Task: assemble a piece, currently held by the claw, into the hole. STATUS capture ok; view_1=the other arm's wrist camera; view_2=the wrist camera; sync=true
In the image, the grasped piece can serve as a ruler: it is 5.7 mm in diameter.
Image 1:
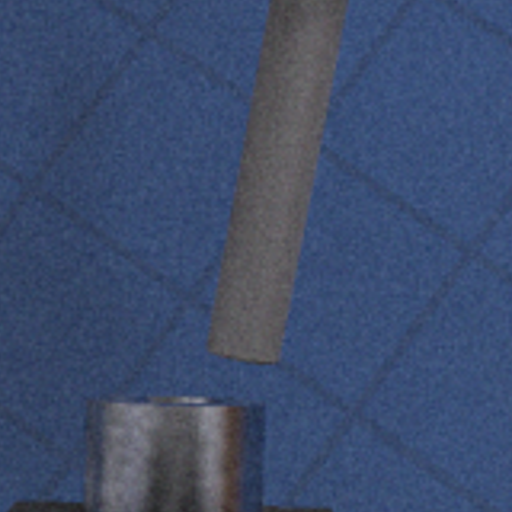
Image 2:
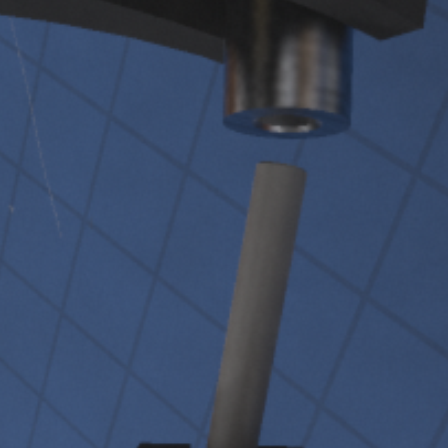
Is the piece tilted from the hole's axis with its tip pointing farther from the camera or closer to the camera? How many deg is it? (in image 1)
4 deg farther
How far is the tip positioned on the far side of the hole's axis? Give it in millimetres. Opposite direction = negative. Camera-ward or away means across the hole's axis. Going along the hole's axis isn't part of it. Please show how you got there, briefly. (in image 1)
Image 1: tip at x=241, y=358, hole at x=176, y=400
Image 2: tip at x=282, y=166, hole at x=286, y=123
Let g be the gap along the axis, d the offset away from image 1's camera, and s the offset to the right in image 1
s ≈ 4.9 mm
In image 1 it looks 3.3 mm out along the axis: 1.0 g + 0.06 d = 3.3
In image 2 it looks -0.3 mm across the axis (right is positive): 0.72 d - 0.69 s = -0.3
Solving: g = 3.0 mm, d = 4.3 mm
So: 4.3
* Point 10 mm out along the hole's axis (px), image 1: x=179, y=264
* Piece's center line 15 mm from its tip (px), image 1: x=278, y=162
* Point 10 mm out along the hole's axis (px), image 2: x=284, y=220
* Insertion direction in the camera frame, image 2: [0.03, -1.00, -0.03]
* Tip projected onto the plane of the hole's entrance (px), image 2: x=283, y=138
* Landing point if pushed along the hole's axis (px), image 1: x=240, y=398
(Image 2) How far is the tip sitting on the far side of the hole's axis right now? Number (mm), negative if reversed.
6.4
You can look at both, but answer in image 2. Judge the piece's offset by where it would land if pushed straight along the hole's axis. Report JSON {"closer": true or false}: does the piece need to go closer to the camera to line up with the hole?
{"closer": true}
